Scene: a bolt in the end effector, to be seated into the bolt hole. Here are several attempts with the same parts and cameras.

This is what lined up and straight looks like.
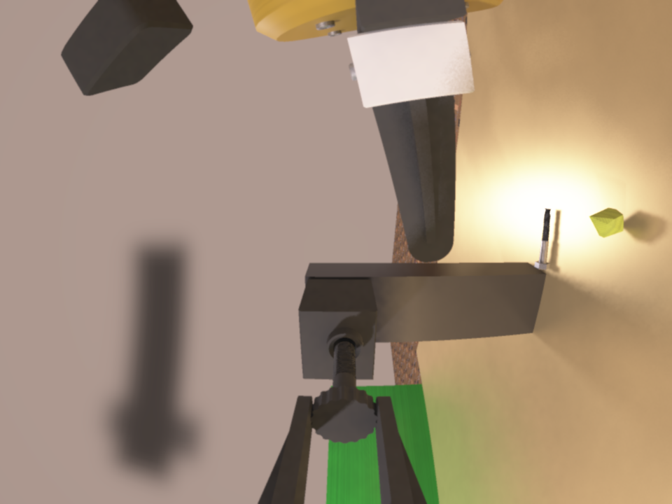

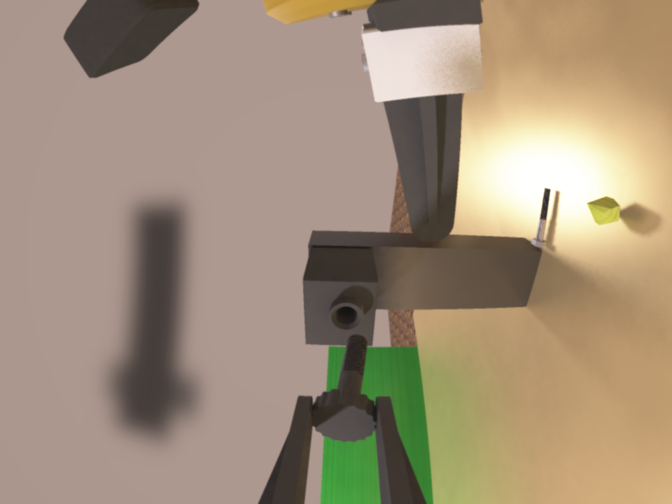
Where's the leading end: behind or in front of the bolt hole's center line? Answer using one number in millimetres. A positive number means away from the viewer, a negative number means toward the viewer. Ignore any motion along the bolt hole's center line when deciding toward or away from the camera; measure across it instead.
3.5

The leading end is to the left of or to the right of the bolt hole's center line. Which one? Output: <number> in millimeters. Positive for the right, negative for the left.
5.2
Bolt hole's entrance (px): (346, 317)
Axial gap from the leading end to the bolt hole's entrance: 15.3 mm

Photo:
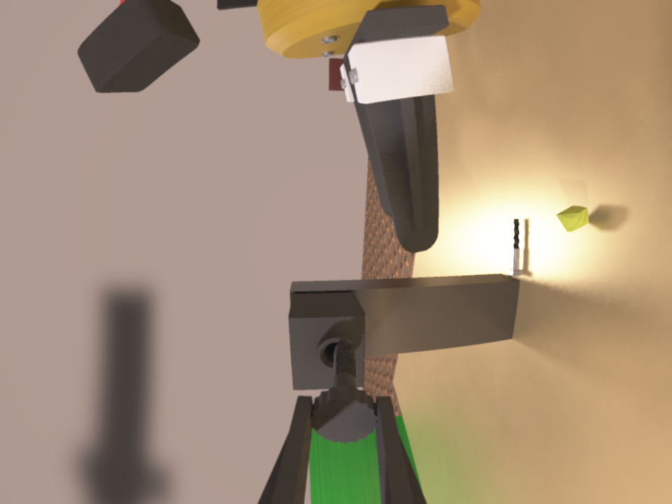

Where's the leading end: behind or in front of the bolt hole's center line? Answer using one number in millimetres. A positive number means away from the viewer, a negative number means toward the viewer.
-2.1

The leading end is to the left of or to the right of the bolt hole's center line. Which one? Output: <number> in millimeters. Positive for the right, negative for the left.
4.8
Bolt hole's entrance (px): (335, 354)
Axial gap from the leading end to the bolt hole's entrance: 0.9 mm

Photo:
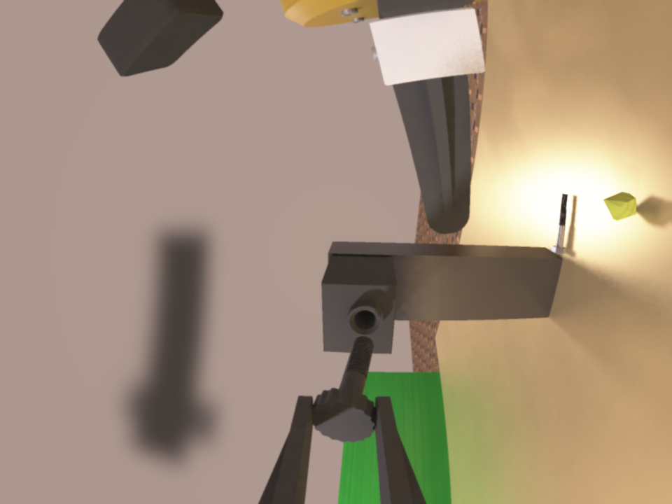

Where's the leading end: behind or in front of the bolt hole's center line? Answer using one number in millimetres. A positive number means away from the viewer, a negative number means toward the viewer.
5.0

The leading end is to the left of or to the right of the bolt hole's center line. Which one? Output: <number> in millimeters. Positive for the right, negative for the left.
-0.1
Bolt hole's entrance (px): (364, 321)
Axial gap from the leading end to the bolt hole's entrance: 12.1 mm
